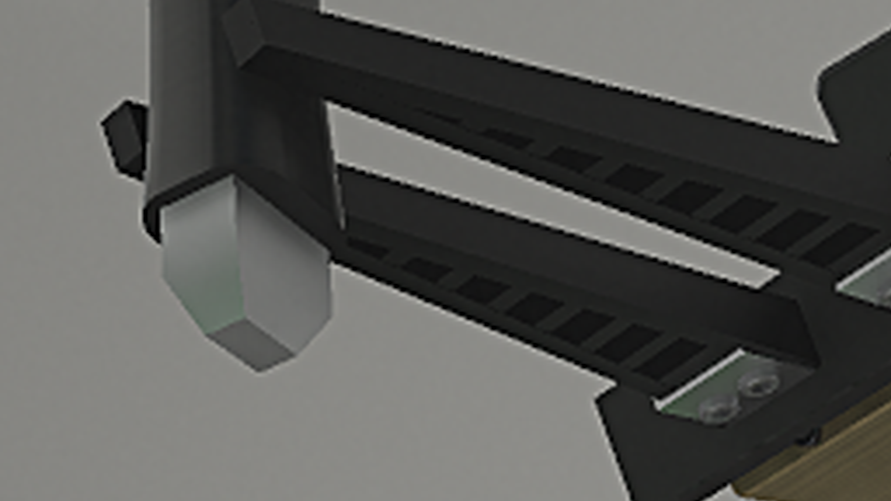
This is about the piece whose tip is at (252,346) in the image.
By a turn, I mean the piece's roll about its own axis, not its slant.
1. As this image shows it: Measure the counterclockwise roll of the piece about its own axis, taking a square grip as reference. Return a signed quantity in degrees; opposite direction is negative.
-13

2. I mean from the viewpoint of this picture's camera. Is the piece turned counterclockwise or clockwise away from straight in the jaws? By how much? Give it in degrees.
clockwise, 13°
